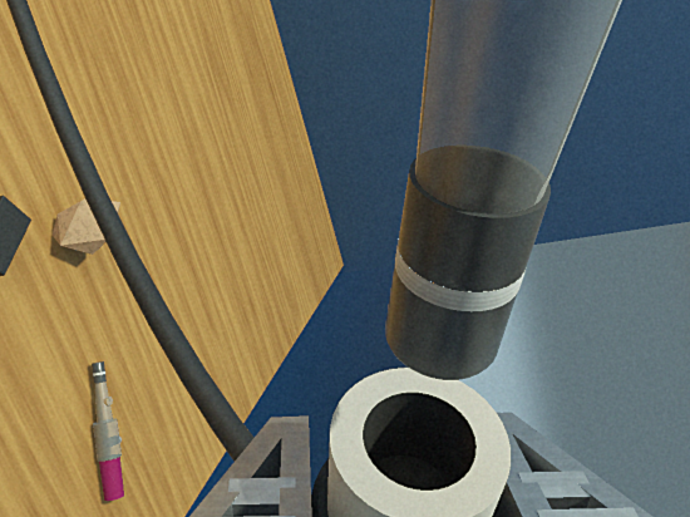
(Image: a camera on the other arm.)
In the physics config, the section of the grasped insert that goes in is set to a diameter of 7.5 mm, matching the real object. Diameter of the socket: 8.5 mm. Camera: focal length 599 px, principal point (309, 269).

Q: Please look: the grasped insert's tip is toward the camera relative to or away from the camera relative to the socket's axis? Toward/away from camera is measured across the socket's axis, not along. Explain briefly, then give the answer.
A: Tip at (440, 339), socket at (419, 437)
Gap along the axis ≈ 9.4 mm
Pushed straight in, it lands at (422, 421)
Its miss has a component of 17.2 px away from the camera
Scale that way ≈ 10.98 px/mm
Offset = 17.2 / 10.98 = 1.6 mm
Answer: Away
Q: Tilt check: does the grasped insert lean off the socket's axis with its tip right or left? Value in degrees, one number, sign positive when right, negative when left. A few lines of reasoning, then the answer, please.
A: Tip at (440, 339)
20 mm back along its center line: (513, 33)
If it were straight, that would be at (503, 38)
The difference has a component of 8.9 px right
At about 22.87 px/mm, that's 8.9 / 22.87 = 0.4 mm
Its rear end leans asin(0.4 / 20) = 1° that way, so its tip points left
Answer: -1
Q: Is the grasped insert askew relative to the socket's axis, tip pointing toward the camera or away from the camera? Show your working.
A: If it were straight, the grasped insert would be seen about 43° from end-on
It's seen about 46° from end-on
Its rear end leans 46 - 43 = 3° away from the camera, so its tip points toward the camera
Answer: Toward
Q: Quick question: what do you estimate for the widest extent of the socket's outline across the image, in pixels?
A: 116
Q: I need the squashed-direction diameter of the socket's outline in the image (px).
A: 95
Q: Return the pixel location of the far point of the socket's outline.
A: (428, 394)
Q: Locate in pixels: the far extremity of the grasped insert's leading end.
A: (447, 303)
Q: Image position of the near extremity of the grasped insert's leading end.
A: (431, 380)
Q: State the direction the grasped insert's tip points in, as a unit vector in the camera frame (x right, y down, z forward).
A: [-0.03, 0.77, 0.64]
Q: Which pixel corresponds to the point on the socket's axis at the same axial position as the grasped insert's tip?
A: (436, 356)
